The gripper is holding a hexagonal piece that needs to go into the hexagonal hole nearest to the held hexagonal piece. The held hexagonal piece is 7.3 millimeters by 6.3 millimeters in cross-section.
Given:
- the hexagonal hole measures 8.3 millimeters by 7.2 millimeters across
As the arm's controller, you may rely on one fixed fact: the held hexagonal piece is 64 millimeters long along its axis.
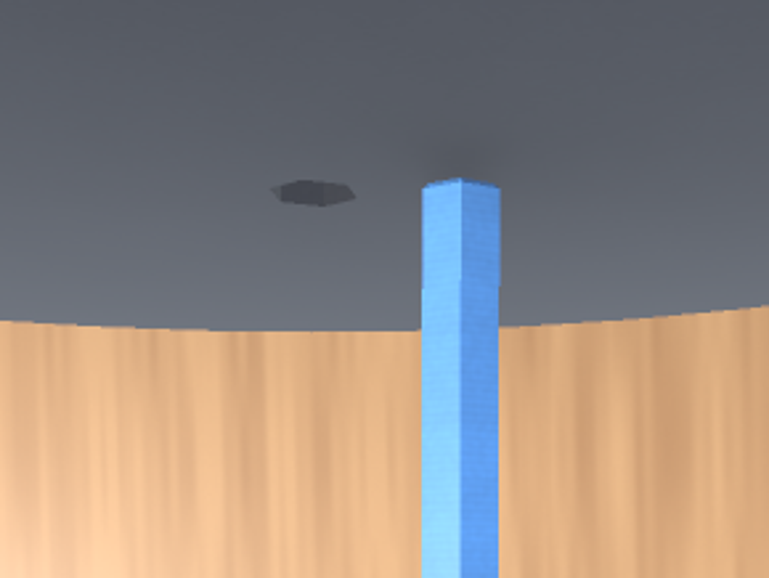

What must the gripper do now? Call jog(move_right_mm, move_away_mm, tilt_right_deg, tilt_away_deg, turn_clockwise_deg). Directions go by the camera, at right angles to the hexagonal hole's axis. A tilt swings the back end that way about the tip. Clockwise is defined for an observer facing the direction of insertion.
jog(-12.9, 10.4, 0, 0, -7)

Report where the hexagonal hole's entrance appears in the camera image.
(313, 193)

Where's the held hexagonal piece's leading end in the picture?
(461, 188)

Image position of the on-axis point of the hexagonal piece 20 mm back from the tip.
(460, 428)

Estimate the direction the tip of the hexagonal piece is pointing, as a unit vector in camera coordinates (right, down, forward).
[0.00, -1.00, -0.02]

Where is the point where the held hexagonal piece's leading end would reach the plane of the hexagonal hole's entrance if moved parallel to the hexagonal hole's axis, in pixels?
(461, 158)

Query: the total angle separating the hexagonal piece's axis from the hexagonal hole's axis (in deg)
0°
